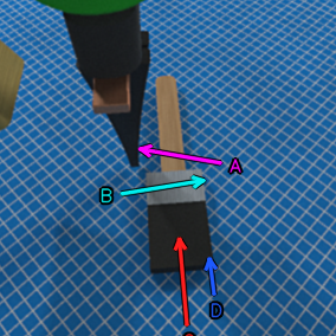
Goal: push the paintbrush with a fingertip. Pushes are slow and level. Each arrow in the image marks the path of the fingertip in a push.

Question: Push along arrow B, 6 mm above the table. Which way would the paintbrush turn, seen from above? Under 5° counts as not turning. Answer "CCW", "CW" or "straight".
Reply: CCW
